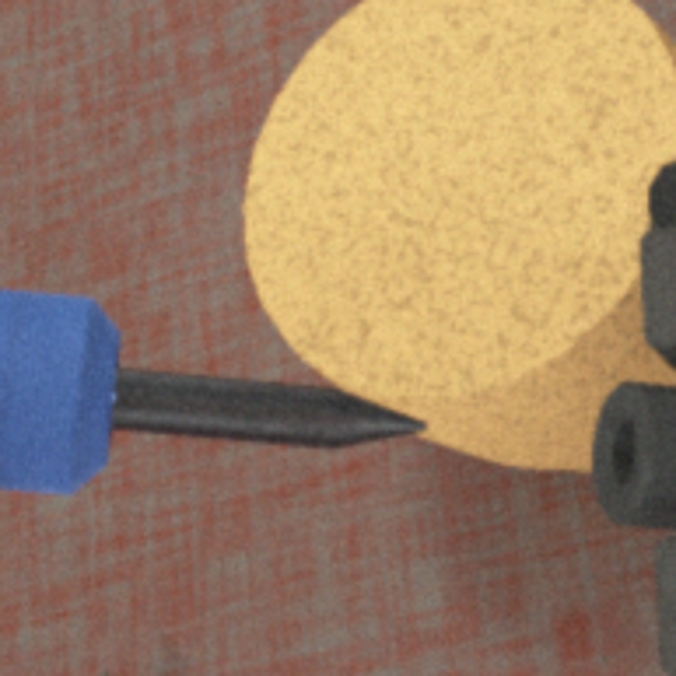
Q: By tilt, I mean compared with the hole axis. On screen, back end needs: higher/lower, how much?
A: Higher, 2°
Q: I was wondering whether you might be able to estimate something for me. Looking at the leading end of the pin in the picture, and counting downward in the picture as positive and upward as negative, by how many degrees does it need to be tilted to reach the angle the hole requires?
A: +2°
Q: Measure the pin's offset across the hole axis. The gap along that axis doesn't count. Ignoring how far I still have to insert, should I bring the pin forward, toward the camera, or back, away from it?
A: I should bring it forward.
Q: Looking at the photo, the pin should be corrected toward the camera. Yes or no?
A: Yes
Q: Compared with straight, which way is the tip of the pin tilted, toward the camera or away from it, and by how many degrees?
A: Toward the camera, 8°
